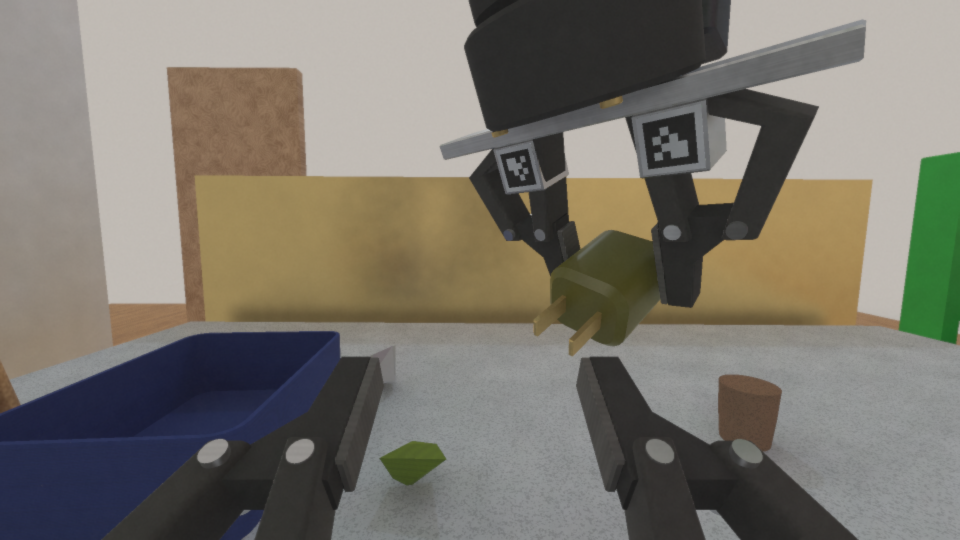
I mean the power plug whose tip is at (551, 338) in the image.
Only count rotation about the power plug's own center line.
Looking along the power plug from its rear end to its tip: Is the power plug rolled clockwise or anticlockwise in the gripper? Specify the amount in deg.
anticlockwise, 16.7°
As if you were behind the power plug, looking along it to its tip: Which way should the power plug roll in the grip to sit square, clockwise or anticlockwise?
clockwise
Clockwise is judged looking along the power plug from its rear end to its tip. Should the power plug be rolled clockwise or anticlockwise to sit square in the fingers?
clockwise
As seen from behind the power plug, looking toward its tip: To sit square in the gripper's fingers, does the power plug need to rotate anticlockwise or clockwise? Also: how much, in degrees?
clockwise, 16.7°
